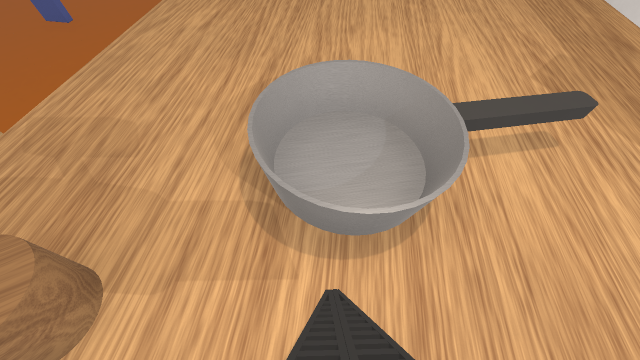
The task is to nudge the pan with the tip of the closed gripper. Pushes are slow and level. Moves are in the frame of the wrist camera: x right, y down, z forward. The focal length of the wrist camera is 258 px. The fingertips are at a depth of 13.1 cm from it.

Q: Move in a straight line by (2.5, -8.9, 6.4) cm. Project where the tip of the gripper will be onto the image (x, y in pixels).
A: (361, 138)

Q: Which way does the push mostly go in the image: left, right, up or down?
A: up

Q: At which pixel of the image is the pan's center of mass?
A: (360, 148)

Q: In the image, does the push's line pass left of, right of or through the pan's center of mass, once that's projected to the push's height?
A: Through it

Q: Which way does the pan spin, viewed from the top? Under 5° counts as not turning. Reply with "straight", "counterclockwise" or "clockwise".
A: straight
